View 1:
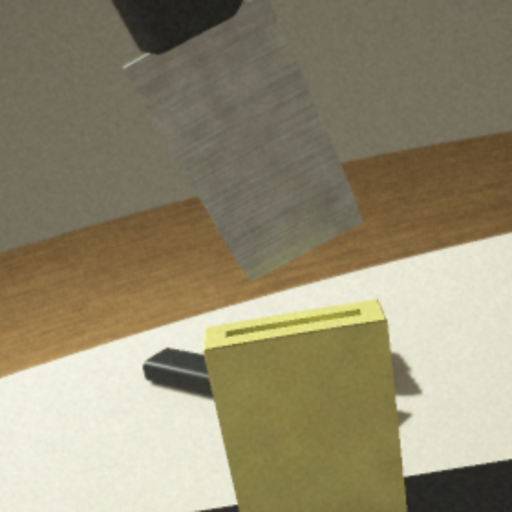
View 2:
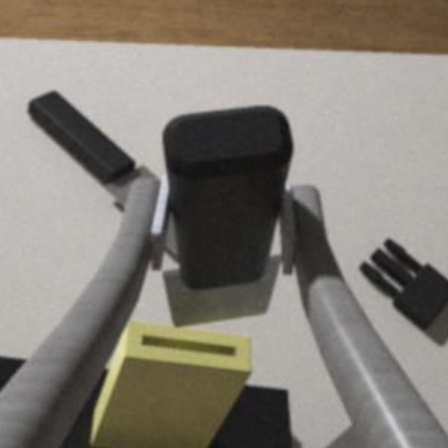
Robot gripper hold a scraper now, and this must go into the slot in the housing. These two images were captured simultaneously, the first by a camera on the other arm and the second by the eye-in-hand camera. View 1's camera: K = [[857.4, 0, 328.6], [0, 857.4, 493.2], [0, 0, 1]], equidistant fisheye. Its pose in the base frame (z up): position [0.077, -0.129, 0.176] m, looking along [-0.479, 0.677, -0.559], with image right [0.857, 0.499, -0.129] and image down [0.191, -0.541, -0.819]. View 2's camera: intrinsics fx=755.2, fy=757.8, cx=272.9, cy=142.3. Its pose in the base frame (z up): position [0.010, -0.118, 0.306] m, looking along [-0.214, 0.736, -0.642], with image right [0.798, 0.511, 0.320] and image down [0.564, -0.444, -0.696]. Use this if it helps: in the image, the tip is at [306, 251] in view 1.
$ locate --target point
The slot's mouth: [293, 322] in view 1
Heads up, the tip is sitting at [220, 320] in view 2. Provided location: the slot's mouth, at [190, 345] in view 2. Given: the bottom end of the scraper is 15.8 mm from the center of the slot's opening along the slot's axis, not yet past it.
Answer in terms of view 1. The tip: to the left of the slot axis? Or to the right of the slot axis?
Right
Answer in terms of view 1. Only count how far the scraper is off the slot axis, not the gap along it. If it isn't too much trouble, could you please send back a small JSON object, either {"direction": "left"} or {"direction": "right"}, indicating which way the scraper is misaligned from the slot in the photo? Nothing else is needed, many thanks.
{"direction": "right"}
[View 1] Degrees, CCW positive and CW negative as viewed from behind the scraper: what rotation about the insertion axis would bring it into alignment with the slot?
-11°
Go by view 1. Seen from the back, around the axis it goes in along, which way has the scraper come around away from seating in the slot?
Counterclockwise
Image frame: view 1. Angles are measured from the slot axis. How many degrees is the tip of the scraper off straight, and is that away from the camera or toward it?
21°, away from the camera
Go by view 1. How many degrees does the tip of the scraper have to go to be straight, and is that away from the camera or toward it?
21°, toward the camera
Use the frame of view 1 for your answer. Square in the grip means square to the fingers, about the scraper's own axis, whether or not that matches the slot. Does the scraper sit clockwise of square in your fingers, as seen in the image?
No
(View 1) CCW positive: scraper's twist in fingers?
+11°
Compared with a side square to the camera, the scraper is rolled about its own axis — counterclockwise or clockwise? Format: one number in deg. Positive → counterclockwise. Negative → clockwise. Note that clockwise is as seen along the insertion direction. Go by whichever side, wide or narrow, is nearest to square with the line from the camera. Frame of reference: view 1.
4
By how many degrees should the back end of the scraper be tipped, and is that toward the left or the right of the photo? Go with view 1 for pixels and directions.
14°, toward the right.
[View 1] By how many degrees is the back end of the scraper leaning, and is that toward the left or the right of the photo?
14°, toward the left.
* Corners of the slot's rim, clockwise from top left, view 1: [225, 331], [359, 309], [362, 314], [225, 337]
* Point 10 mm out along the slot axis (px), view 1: [286, 280]
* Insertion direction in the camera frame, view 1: [0.13, 0.82, 0.56]
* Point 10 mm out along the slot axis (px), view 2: [198, 328]
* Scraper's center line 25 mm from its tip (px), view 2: [221, 298]
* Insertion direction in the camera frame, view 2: [-0.32, 0.70, 0.64]
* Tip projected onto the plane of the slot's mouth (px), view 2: [206, 347]
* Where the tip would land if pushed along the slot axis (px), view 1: [316, 318]
